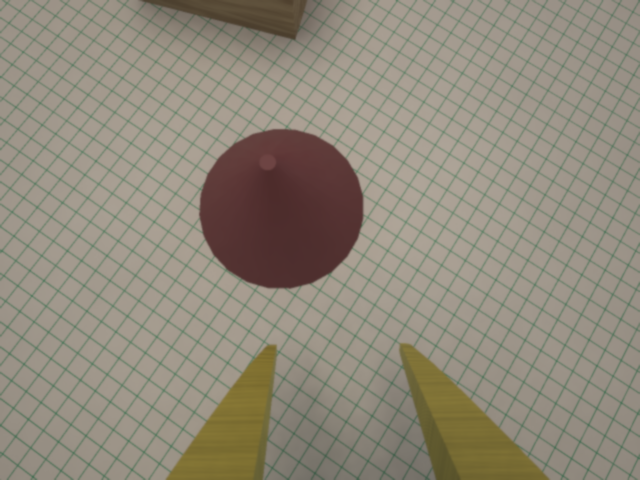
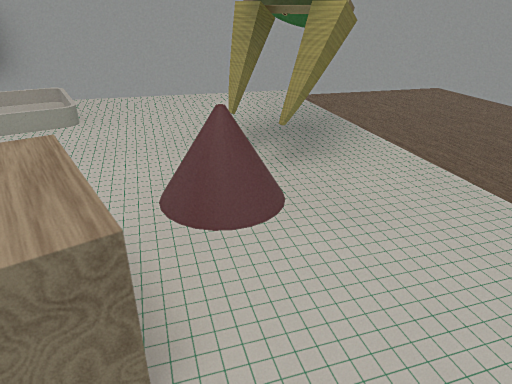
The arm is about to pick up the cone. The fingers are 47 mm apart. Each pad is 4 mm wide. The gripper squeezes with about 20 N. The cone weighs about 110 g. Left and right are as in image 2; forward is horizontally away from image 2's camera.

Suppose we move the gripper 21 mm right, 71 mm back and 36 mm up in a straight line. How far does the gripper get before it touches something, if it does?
All the way
